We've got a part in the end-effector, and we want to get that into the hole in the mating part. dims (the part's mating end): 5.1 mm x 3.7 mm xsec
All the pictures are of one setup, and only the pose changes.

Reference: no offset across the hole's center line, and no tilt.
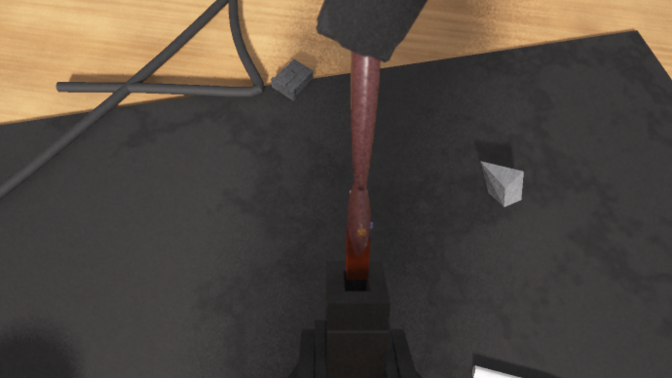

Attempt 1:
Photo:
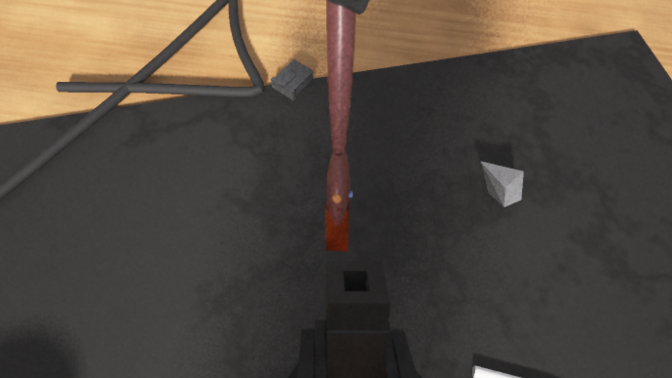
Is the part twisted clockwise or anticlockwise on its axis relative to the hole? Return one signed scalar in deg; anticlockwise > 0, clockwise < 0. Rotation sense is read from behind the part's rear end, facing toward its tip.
-4
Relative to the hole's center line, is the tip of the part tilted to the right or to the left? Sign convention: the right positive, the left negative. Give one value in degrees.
0
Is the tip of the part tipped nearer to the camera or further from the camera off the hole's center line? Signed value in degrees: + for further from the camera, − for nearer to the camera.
0
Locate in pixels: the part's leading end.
[337, 243]
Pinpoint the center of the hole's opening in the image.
[356, 280]
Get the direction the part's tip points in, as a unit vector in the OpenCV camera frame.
[0.00, 0.91, 0.43]

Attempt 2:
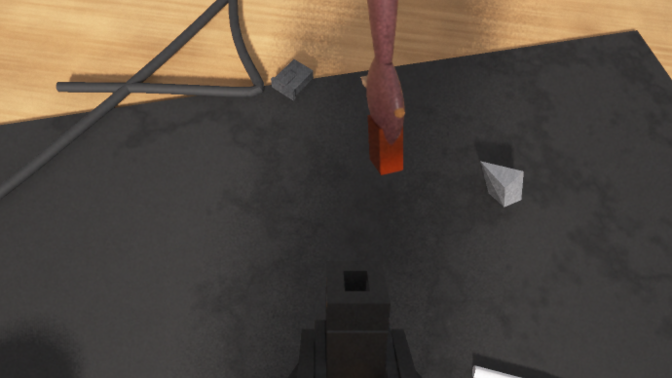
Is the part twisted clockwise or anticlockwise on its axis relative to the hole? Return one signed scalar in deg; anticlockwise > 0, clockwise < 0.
+14
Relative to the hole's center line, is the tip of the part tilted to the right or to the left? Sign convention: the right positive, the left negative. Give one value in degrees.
+5
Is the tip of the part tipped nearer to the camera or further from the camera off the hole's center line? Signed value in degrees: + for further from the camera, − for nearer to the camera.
+9
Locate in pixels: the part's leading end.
[385, 165]
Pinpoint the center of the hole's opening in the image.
[356, 280]
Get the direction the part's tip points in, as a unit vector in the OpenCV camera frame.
[0.10, 0.83, 0.55]

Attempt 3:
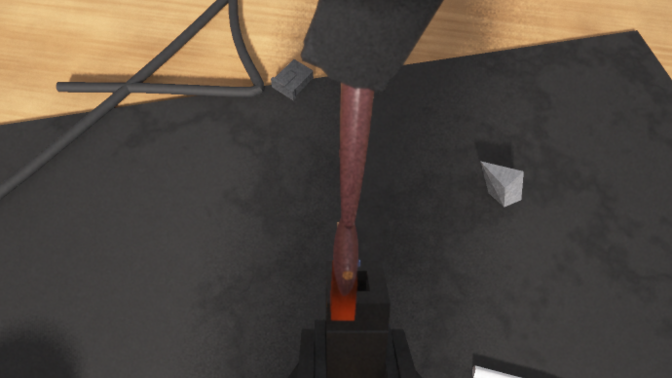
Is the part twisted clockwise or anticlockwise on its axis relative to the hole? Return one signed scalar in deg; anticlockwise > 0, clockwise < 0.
0
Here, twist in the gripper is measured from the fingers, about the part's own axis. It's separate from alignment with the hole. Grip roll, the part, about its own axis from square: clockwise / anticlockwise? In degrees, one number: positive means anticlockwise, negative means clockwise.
0
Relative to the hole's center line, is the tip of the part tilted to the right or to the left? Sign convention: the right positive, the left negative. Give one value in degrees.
-2
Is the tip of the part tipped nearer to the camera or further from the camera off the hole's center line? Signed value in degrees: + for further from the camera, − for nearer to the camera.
+1
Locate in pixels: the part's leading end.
[341, 309]
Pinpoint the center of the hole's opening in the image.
[356, 280]
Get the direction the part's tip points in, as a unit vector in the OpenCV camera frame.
[-0.03, 0.90, 0.44]

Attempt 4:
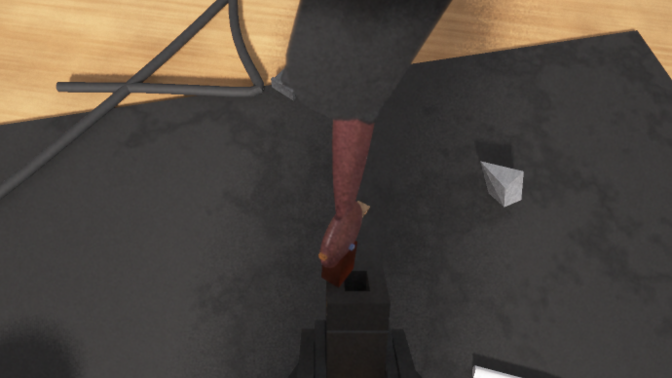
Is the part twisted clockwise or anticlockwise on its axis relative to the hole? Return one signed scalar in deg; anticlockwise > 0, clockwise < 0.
-34
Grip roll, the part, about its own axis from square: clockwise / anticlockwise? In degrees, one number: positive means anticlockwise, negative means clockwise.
-23
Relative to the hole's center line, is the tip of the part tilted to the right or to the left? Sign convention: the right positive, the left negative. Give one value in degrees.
-3
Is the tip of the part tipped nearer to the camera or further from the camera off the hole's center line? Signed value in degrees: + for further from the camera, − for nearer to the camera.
+19
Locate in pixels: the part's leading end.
[337, 273]
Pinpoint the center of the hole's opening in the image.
[356, 280]
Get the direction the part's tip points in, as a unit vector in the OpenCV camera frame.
[-0.04, 0.71, 0.70]

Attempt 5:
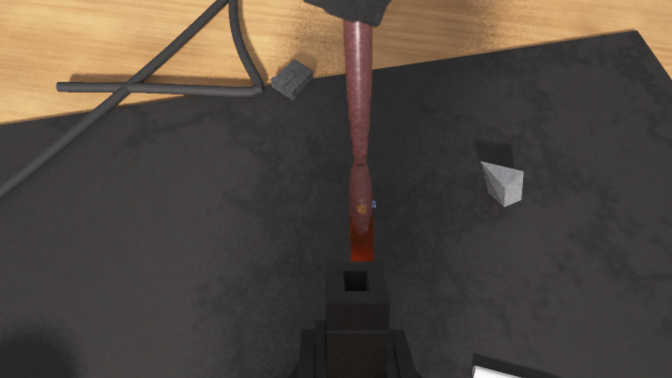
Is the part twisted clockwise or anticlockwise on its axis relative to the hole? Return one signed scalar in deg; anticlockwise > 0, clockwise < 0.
-2
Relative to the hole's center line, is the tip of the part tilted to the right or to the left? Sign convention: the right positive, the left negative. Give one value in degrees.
+3
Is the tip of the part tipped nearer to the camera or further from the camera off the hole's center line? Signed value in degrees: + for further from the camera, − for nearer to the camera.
-1
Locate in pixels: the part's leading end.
[361, 253]
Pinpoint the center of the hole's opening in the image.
[356, 280]
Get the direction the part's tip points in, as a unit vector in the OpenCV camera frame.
[0.05, 0.91, 0.41]

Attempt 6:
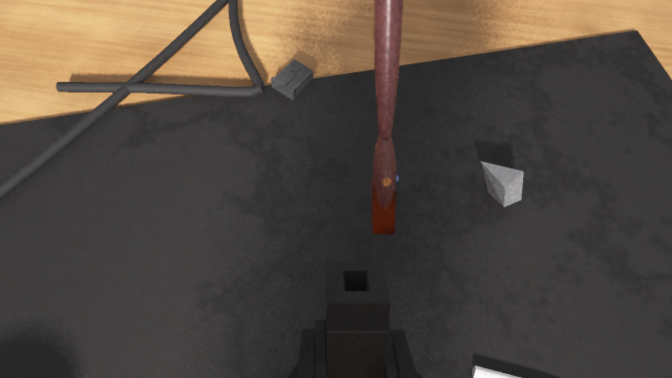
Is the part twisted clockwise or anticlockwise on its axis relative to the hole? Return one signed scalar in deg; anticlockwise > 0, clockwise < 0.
-4
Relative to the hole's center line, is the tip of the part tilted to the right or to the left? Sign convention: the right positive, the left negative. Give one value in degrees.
+2
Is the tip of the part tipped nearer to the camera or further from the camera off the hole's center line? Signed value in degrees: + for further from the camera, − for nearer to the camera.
+1
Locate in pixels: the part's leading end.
[383, 226]
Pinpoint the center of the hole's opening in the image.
[356, 280]
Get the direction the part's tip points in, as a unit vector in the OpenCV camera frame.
[0.04, 0.90, 0.43]

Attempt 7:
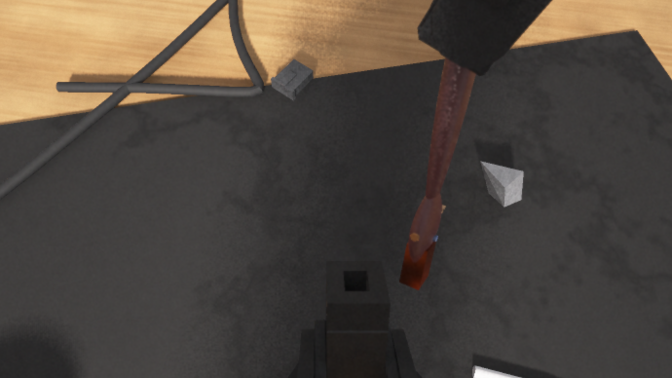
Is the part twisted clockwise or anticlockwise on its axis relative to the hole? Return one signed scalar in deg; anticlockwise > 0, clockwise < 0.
-31
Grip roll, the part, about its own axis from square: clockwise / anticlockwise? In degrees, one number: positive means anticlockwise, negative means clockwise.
-20
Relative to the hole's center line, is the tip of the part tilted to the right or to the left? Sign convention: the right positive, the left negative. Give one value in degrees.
-5
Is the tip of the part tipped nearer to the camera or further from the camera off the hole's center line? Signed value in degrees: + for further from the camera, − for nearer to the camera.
-2
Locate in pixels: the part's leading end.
[413, 279]
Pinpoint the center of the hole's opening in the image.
[356, 280]
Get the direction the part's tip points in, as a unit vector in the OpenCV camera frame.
[-0.10, 0.91, 0.41]
